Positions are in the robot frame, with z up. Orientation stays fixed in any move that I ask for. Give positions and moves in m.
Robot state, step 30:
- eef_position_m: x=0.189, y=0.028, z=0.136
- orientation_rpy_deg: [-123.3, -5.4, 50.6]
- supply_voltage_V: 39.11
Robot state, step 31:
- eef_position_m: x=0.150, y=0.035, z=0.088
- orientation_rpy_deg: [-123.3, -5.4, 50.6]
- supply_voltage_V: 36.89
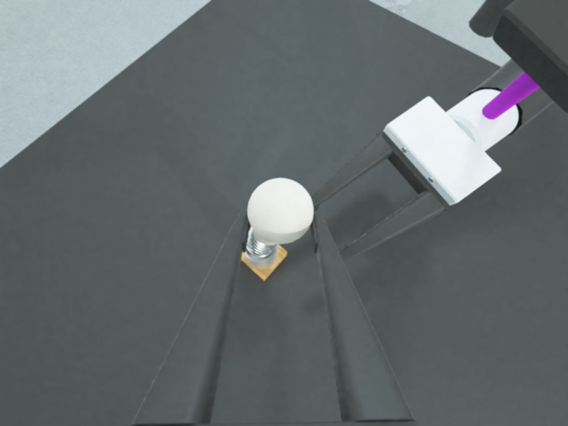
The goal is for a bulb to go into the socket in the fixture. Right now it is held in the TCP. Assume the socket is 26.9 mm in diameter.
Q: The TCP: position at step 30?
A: x=0.189, y=0.028, z=0.136

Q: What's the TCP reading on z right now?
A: 0.088 m

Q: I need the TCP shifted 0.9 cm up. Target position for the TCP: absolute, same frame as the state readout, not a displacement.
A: x=0.150, y=0.035, z=0.097
